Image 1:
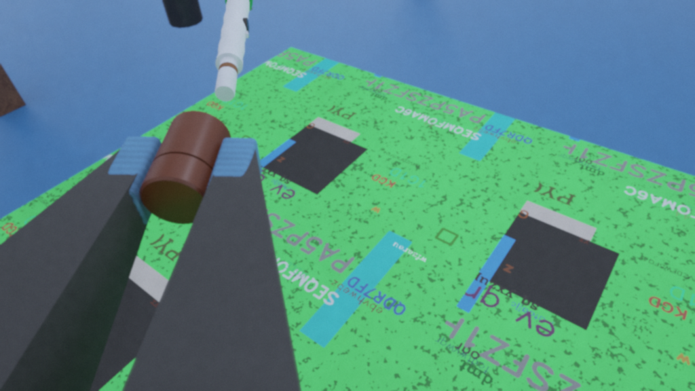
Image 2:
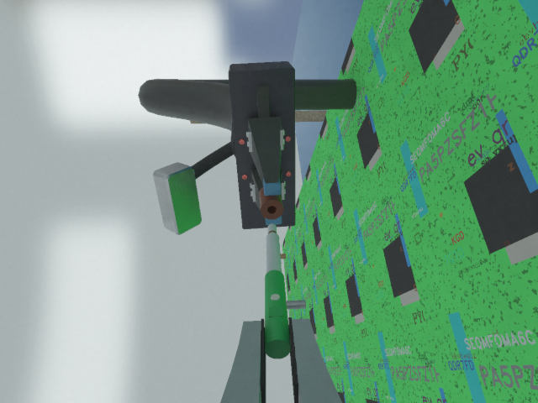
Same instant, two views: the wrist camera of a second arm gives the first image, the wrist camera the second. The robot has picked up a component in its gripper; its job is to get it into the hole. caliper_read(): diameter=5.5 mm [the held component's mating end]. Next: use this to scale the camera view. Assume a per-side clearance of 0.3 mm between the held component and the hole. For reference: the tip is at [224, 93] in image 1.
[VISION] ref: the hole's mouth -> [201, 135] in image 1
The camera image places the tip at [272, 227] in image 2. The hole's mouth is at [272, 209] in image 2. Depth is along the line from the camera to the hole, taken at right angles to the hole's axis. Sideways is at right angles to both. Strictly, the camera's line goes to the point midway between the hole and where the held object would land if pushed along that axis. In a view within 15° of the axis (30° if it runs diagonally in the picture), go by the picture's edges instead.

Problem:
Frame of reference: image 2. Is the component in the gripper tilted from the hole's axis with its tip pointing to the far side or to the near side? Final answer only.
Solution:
Far side

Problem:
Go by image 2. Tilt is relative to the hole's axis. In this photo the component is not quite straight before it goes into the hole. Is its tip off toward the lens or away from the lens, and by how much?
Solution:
Away from the lens, 6.5°

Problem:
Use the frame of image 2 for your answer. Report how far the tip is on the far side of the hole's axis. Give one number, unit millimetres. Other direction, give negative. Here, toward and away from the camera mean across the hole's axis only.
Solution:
2.7

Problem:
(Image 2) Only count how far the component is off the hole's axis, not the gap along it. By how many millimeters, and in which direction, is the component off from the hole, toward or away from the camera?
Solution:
2.7 mm away from the camera

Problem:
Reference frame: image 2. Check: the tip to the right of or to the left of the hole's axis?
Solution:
Left
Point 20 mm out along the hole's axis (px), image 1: [218, 91]
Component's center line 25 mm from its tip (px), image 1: [232, 45]
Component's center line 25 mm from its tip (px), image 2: [273, 247]
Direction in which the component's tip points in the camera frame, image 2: [-0.01, -0.39, 0.92]
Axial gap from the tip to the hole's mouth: 17.0 mm
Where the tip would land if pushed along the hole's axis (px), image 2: [270, 213]
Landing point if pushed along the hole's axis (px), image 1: [210, 131]

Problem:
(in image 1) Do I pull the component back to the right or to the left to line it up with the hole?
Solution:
left

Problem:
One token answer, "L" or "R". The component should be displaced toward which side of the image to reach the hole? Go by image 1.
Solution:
L

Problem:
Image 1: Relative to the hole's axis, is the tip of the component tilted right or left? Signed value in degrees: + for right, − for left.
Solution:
6.9

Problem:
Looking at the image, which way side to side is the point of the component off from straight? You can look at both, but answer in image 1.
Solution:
Right
